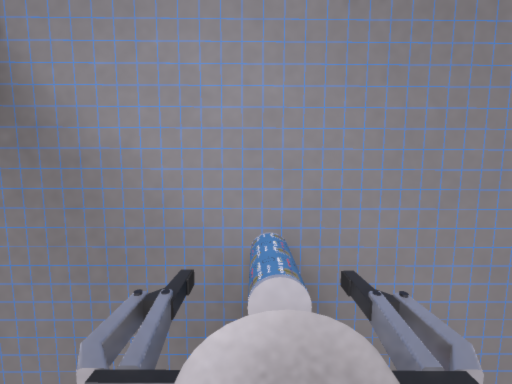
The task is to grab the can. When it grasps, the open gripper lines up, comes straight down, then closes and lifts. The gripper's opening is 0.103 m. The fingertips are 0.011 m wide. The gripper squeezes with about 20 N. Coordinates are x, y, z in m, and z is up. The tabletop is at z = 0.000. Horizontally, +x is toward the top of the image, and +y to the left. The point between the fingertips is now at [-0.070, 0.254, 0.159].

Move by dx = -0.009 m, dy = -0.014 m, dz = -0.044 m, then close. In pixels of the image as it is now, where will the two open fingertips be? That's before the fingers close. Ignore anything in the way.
[222, 263] and [337, 264]

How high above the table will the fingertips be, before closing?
0.114 m

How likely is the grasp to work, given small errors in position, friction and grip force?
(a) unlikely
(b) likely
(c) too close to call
a

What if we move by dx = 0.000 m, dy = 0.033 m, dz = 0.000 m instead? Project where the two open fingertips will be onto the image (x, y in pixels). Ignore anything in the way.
[147, 277] and [294, 278]

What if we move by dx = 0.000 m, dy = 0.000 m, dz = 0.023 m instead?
[184, 294] and [354, 295]

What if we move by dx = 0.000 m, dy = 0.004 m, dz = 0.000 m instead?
[188, 277] and [334, 278]

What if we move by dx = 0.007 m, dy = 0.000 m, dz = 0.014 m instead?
[188, 277] and [349, 278]

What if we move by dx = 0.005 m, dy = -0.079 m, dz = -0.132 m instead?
[283, 224] and [364, 225]

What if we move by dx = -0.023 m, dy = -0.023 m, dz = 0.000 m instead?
[227, 308] and [370, 309]

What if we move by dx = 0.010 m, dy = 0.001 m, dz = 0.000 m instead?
[193, 263] and [340, 264]

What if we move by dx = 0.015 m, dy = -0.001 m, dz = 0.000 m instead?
[196, 256] and [343, 257]
